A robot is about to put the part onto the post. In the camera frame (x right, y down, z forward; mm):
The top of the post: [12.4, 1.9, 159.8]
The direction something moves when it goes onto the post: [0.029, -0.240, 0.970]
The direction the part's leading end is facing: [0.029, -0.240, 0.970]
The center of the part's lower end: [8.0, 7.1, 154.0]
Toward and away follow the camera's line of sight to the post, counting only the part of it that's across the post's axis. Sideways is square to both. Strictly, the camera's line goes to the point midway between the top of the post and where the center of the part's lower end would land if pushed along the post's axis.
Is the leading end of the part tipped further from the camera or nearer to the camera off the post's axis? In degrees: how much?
0°
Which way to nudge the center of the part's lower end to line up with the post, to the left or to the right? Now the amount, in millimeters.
4.6 mm right
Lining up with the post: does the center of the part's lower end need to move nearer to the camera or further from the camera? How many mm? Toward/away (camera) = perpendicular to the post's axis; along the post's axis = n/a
3.1 mm nearer
